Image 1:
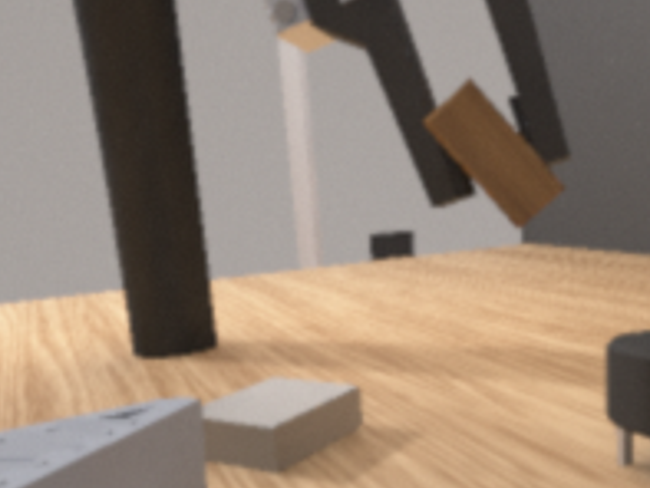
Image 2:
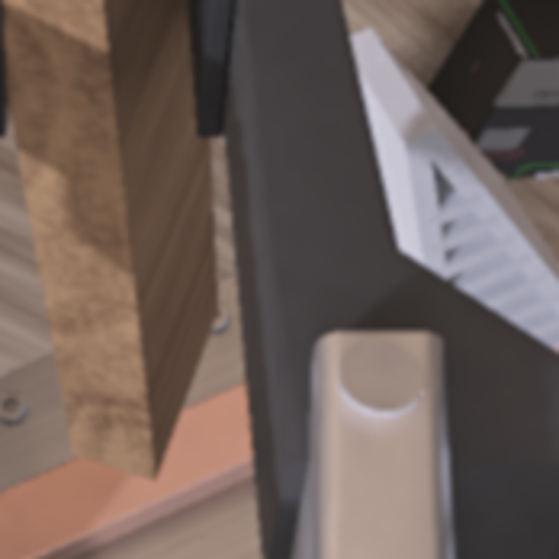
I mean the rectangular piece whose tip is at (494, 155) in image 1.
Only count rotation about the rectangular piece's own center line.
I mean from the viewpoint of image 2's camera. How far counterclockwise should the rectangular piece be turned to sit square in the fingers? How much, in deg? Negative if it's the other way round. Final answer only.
21
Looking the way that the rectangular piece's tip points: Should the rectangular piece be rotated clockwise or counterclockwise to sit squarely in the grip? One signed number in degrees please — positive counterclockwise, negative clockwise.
21
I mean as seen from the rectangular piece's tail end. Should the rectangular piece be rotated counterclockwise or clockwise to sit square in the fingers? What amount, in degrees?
Counterclockwise, 21 degrees
